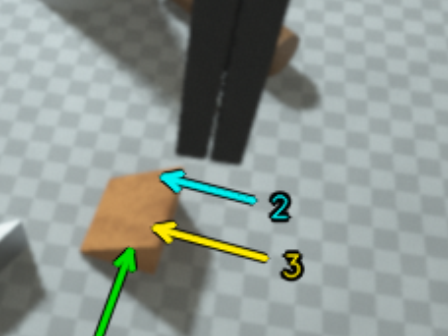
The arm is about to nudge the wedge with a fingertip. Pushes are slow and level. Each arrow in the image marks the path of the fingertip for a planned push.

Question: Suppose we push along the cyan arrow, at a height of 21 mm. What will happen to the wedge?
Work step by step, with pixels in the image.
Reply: The push goes from (252, 200) to (164, 177).
In the image, it goes mostly left.
The center of mass is at (141, 218). Projected to the push's height, it's at (141, 206).
The push's line passes above the center of mass.
Pushing left, above the center of mass, turns it counterclockwise.
Answer: It slides, and turns counterclockwise by about 20° (seen from above).
